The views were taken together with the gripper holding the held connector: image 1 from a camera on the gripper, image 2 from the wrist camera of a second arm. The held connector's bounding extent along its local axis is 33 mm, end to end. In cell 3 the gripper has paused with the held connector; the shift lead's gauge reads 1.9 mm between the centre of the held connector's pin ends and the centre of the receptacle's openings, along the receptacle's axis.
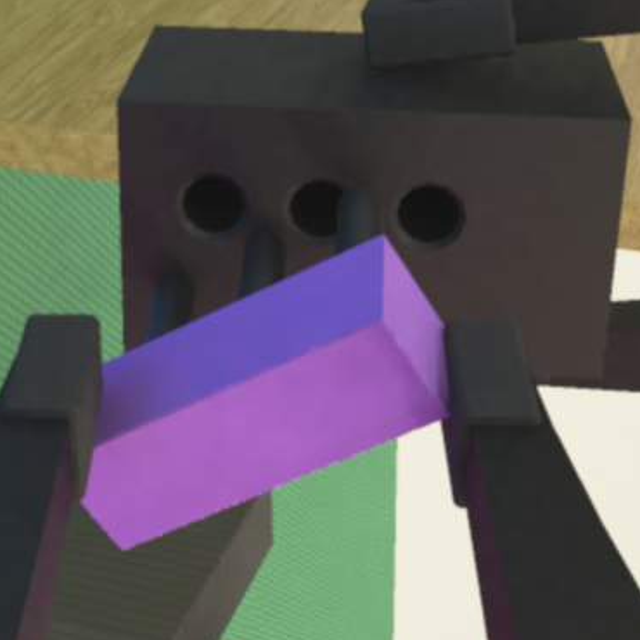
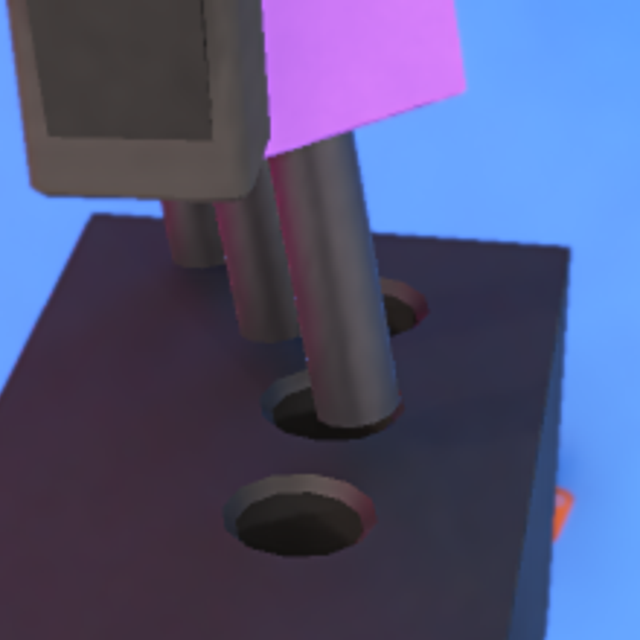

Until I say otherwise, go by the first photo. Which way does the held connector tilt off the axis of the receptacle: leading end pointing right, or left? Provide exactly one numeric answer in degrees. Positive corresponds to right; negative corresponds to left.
-2
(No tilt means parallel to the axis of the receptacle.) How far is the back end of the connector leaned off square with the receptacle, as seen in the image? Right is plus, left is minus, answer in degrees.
2°
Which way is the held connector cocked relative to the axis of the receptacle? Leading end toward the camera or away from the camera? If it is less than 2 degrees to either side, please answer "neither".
Toward
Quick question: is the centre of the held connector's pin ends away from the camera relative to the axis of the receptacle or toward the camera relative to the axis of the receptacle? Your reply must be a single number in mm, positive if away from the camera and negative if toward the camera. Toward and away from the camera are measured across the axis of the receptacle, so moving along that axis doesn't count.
4.8
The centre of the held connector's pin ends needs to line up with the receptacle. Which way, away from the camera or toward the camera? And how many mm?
Toward, 4.8 mm
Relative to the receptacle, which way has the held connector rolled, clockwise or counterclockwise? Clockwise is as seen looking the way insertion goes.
Counterclockwise
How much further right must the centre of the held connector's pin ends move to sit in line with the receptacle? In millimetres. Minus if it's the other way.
5.2
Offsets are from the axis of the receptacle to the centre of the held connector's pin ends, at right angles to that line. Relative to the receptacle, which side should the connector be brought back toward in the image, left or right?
Right
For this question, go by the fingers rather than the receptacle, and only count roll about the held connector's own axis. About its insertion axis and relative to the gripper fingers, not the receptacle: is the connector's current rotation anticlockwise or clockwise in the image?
anticlockwise
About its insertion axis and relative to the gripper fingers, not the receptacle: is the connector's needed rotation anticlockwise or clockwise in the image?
clockwise
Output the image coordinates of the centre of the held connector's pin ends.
(265, 250)
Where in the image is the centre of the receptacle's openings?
(319, 212)
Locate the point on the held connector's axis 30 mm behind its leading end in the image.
(246, 423)
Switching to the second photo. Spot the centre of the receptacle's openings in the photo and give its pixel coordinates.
(332, 404)
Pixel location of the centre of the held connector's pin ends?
(278, 322)
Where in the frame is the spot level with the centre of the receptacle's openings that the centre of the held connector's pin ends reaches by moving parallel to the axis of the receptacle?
(278, 350)
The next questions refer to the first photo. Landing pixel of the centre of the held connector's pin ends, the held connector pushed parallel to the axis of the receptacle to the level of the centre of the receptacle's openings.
(267, 243)
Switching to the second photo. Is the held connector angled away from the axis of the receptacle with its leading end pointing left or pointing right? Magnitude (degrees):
Right, 10 degrees
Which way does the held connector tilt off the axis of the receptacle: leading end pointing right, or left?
Right
